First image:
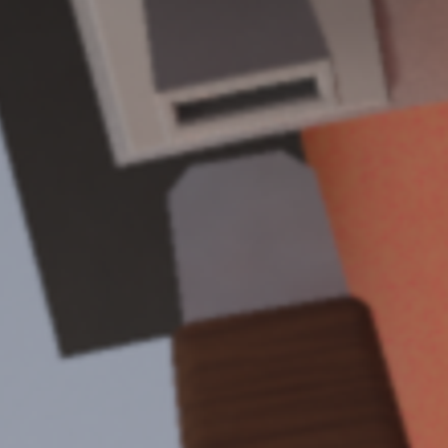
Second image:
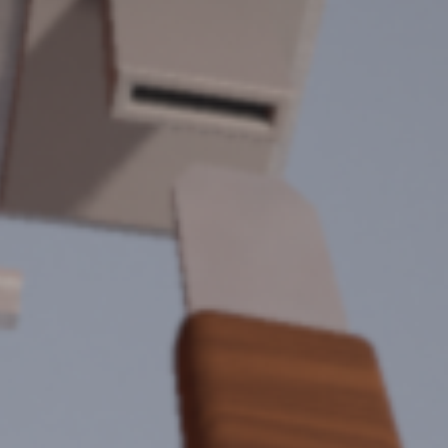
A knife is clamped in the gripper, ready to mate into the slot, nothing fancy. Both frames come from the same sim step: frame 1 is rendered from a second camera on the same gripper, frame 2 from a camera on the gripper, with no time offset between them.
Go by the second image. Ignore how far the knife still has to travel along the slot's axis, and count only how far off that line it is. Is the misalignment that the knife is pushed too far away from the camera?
Yes
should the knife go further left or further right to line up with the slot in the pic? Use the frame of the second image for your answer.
further left
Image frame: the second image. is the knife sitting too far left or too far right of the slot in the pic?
too far right
